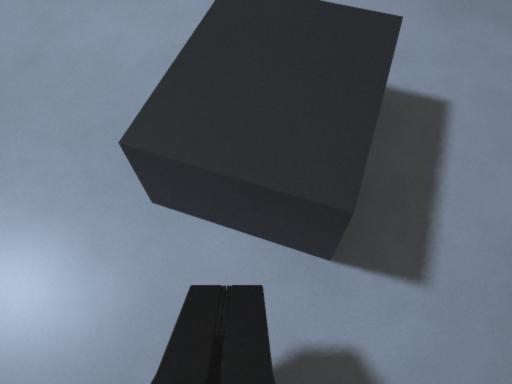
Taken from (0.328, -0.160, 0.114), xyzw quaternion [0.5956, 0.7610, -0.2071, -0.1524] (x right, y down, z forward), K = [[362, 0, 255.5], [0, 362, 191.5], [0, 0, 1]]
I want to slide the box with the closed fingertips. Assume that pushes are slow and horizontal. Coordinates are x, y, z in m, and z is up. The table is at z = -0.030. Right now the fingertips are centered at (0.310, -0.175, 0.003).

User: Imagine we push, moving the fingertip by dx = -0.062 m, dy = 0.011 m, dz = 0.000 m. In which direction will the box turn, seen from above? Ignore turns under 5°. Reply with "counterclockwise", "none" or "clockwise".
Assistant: counterclockwise
